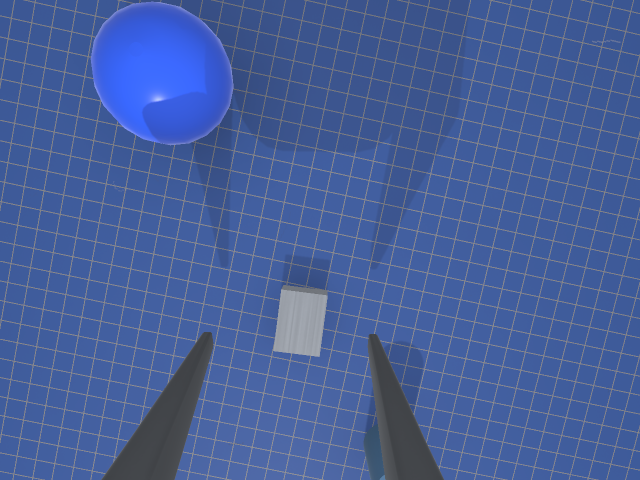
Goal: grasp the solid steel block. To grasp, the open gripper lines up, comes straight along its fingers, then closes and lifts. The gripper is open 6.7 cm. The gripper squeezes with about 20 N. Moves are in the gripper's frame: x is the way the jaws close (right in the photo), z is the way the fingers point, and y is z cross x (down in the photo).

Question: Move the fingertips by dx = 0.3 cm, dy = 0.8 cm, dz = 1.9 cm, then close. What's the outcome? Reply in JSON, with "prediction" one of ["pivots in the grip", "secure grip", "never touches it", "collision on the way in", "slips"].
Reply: {"prediction": "secure grip"}

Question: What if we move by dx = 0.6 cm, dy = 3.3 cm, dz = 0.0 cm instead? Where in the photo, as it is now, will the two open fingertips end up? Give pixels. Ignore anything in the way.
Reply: (233, 392) and (375, 393)
